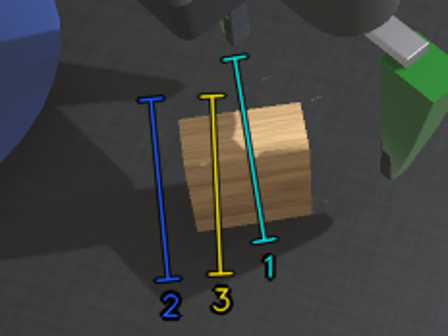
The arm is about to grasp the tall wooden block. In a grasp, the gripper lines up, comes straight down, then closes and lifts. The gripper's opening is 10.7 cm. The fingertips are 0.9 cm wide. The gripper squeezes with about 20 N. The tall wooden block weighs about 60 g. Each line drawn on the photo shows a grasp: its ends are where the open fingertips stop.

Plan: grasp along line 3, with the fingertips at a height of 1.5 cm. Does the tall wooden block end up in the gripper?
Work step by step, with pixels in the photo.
Open fingertips: (212, 96) and (220, 273)
Way in: clear.
The fingers overlap it by 4.5 cm from their tips.
Width at the pads: 2.7 cm
Once gripped, the pads press on it head-on.
Weight: about 60 g
Center of mass: (247, 168), 1.7 cm horizontally from the middle of where it's gripped
The pads can hold that.
Answer: Yes
